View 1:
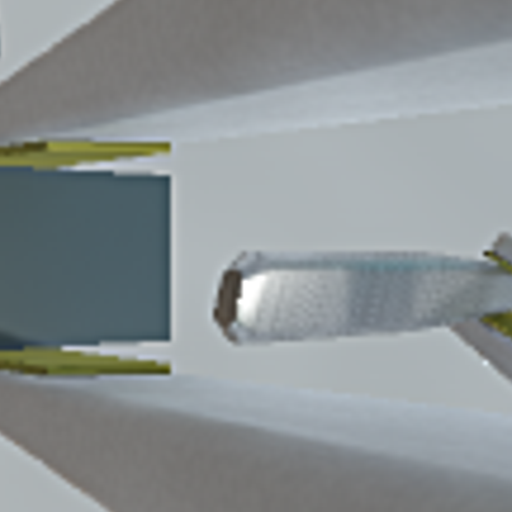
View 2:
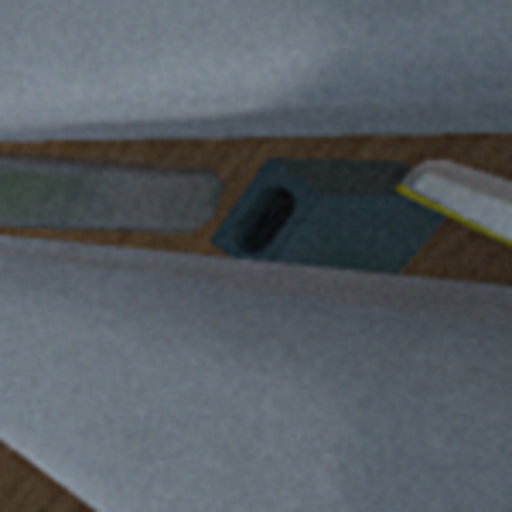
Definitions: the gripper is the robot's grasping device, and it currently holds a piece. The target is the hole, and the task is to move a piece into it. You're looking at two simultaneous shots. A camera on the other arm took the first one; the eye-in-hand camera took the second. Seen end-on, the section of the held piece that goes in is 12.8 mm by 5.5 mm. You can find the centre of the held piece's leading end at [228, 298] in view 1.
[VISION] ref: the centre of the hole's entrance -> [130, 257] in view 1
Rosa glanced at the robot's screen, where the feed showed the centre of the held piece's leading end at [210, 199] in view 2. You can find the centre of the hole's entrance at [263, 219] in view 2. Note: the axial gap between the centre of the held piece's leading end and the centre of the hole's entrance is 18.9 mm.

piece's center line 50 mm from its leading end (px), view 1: [404, 292]
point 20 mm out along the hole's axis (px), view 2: [184, 220]
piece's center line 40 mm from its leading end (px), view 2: [23, 190]
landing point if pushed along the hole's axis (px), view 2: [285, 200]
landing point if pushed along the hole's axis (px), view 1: [137, 301]

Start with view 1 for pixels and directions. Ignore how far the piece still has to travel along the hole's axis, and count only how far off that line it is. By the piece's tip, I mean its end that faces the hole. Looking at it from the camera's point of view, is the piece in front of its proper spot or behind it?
front

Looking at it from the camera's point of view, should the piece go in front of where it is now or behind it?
behind

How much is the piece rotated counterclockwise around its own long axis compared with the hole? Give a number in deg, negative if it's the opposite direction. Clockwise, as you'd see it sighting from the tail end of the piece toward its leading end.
+13.5

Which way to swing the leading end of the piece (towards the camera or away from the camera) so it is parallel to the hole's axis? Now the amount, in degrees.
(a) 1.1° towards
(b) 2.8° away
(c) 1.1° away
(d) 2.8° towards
b

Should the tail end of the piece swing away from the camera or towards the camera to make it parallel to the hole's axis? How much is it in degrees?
towards, 2.8°

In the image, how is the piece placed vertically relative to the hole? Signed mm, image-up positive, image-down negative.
-5 mm

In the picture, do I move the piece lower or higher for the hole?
Move it higher in the picture.

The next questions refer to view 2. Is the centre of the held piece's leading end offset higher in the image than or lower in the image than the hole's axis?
higher
